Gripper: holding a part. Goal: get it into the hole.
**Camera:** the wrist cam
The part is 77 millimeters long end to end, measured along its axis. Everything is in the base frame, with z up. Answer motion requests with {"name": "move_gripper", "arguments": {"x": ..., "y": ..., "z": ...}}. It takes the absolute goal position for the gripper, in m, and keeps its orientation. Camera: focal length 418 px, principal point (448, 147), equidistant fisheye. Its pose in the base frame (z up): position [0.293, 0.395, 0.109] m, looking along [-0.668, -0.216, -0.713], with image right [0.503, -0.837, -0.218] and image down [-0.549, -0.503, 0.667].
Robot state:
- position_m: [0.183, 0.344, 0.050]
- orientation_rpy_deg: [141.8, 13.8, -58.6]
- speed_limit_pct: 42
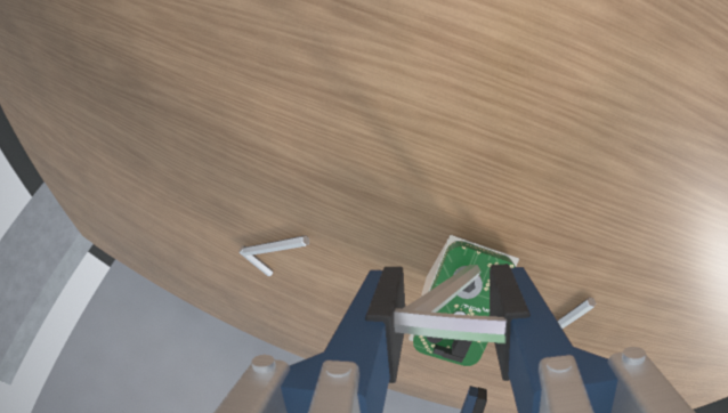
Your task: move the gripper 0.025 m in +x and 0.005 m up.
{"name": "move_gripper", "arguments": {"x": 0.208, "y": 0.344, "z": 0.055}}

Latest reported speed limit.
42%
